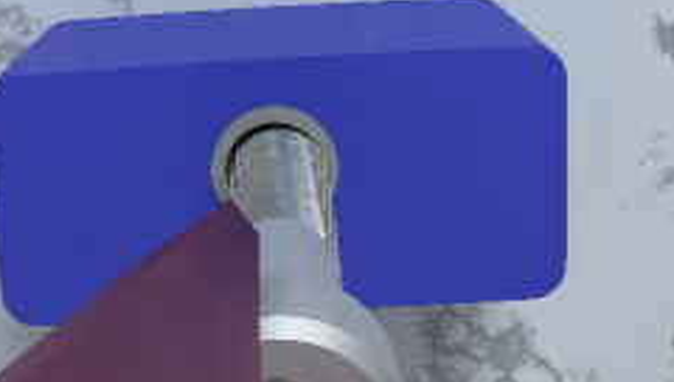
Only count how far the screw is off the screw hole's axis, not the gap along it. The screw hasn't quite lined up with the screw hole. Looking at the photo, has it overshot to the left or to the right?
It has overshot to the right.

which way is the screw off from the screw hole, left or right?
right

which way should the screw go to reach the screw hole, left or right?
left
